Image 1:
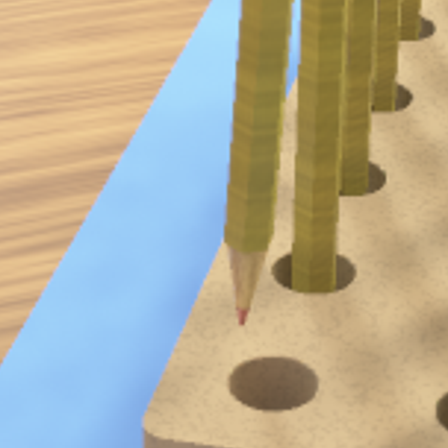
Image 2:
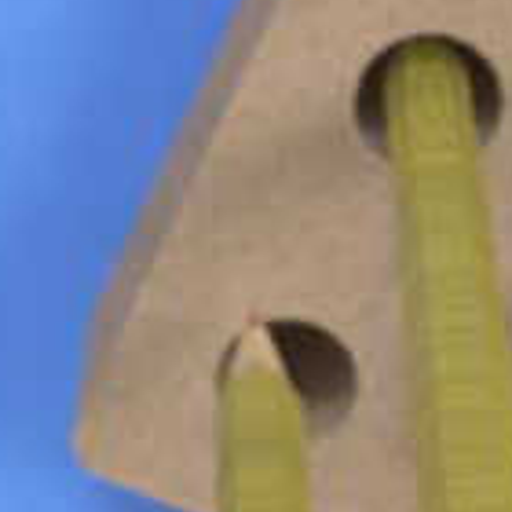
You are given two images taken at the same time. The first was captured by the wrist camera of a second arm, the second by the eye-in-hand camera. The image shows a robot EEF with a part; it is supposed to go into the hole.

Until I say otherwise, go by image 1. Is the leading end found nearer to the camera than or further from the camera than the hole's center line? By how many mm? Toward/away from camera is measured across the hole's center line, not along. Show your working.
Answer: Image 1: leading end at (241, 324), hole at (273, 382)
Image 2: leading end at (254, 315), hole at (286, 384)
Let g be the gap along the axis, d the offset away from image 1's camera, and s the offset to the right in image 1
s ≈ -4.6 mm
In image 1 it looks 8.0 mm out along the axis: 0.8 g + 0.6 d + 0.01 s = 8.0
In image 2 it looks -5.9 mm out along the axis: 0.45 g - 0.87 d + 0.19 s = -5.9
Solving: g = 4.1 mm, d = 7.9 mm
=> further, 7.9 mm
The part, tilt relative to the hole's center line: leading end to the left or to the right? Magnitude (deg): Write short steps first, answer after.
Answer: Leading end at (241, 324)
30 mm back along its center line: (255, 147)
If it were straight, that would be at (244, 141)
The difference has a component of 11.1 px to the right
At about 7.51 px/mm, that's 11.1 / 7.51 = 1.5 mm
Its back end leans asin(1.5 / 30) = 3° that way, so its leading end points to the left
=> left, 3 degrees
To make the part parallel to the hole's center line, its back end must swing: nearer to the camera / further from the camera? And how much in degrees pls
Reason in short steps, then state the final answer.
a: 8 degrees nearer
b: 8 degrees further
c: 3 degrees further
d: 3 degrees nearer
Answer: If it were straight, the part would be seen about 55° from end-on
It's seen about 52° from end-on
Its back end leans 55 - 52 = 3° nearer to the camera, so its leading end points further from the camera
=> c
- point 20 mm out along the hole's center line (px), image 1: (276, 262)
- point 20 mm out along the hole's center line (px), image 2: (285, 495)
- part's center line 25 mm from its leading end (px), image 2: (261, 471)
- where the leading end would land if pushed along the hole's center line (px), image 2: (254, 294)
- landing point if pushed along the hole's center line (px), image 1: (241, 348)
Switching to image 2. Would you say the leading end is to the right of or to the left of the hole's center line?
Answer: left
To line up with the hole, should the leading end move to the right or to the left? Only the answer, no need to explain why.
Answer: right
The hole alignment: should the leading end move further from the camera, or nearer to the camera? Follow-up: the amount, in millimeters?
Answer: further, 8.7 mm
